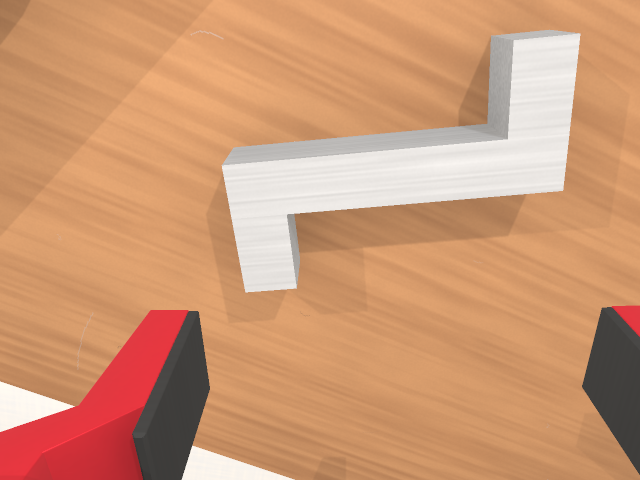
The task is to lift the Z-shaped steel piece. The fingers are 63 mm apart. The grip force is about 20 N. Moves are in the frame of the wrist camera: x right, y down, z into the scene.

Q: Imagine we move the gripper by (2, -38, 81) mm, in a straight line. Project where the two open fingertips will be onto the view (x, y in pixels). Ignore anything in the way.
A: (266, 180) and (461, 176)

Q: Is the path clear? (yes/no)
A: no
